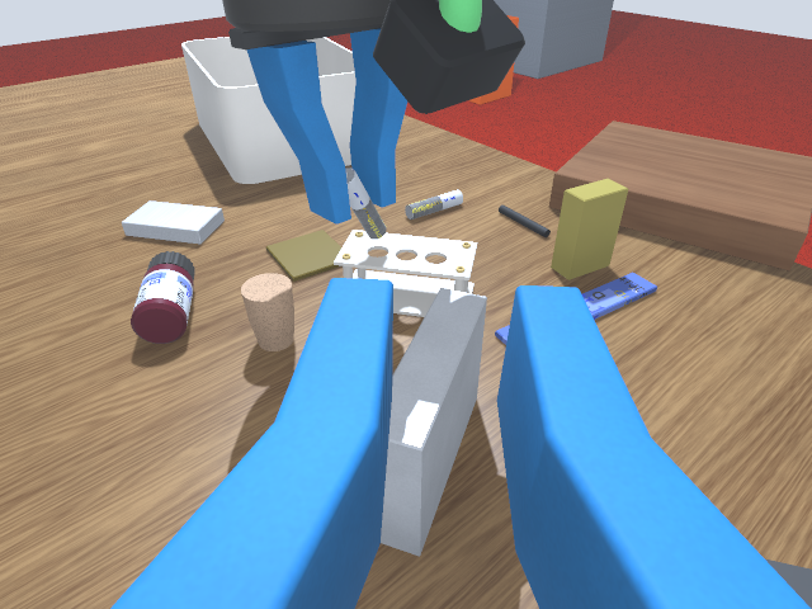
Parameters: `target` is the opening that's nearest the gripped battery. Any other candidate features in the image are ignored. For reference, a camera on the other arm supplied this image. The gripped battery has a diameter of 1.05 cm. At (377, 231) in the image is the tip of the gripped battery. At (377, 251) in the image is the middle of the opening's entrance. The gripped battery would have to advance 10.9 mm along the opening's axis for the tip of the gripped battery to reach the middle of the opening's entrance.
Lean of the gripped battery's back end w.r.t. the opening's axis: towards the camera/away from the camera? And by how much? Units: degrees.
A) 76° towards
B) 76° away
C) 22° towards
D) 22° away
C
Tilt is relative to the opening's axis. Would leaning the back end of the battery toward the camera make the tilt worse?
Yes
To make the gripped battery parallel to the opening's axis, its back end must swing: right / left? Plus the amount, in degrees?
Right, 19°
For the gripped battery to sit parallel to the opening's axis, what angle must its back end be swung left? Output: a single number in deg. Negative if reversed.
-19
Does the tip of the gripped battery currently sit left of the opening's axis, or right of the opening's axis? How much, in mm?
Right, 0.2 mm
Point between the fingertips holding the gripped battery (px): (353, 206)
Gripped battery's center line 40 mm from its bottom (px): (348, 181)
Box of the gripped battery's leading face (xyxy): [368, 223, 386, 239]
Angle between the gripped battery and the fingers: 30°
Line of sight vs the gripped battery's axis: 42°
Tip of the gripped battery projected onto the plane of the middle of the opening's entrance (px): (378, 249)
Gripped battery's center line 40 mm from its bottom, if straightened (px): (374, 159)
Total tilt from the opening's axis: 29°
